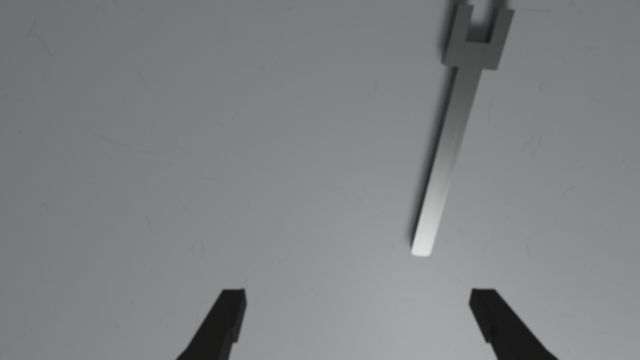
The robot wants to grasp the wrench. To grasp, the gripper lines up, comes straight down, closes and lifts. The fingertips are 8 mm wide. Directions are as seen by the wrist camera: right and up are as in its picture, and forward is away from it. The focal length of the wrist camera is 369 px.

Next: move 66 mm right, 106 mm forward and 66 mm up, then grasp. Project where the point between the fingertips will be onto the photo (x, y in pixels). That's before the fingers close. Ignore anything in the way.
[444, 139]

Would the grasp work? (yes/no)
yes

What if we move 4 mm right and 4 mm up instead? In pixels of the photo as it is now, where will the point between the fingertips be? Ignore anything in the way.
[368, 285]

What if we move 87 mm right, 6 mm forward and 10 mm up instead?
[594, 262]

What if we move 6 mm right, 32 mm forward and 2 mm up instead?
[364, 267]

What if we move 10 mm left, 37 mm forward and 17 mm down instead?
[326, 308]

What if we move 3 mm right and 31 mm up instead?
[365, 208]

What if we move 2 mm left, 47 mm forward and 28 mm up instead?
[343, 207]

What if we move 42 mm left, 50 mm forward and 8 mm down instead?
[259, 280]
